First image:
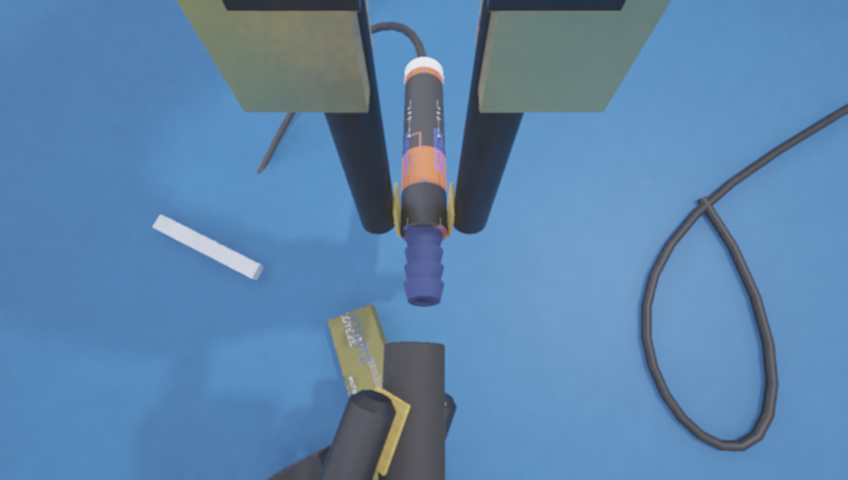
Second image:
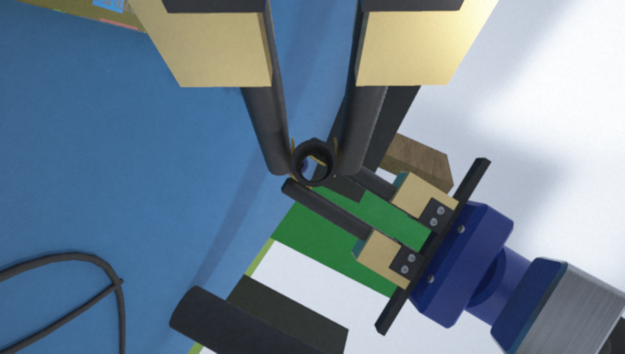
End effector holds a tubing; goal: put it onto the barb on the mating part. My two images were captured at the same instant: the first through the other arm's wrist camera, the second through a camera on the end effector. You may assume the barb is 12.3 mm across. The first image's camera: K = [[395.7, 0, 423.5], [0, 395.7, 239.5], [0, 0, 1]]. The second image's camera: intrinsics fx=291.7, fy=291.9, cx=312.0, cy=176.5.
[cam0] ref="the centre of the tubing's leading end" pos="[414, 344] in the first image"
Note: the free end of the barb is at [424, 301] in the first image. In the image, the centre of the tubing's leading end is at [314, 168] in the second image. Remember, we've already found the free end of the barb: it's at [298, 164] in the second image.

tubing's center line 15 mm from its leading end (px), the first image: [413, 406]
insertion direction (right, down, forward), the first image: [0.00, -0.88, 0.48]
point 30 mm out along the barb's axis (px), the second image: [303, 167]
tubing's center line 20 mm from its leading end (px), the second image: [314, 166]
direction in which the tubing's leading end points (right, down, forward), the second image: [0.01, 0.01, 1.00]
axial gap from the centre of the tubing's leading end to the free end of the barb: 14.1 mm
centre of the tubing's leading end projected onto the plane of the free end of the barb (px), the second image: [310, 166]
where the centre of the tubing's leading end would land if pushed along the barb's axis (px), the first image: [415, 293]
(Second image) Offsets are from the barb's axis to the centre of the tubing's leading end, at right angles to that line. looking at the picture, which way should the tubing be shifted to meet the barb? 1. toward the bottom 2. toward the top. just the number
2
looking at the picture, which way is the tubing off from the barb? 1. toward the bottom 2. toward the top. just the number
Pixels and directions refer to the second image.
1
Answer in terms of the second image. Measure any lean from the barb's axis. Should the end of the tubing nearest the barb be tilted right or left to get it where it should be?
left
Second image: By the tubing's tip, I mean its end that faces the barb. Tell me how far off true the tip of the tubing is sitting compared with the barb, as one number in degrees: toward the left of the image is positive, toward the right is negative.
-7°
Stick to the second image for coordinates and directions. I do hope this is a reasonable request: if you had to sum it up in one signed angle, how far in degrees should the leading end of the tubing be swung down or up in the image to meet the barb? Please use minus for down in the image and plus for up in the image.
+5°
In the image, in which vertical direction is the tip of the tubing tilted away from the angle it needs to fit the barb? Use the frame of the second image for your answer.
Down
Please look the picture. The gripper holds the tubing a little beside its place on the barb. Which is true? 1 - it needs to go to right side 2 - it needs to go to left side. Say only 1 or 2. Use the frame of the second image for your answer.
2
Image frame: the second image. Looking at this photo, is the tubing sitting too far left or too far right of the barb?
It's sitting too far right.
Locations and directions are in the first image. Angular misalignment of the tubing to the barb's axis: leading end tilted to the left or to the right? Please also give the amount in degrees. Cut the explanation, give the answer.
1° right
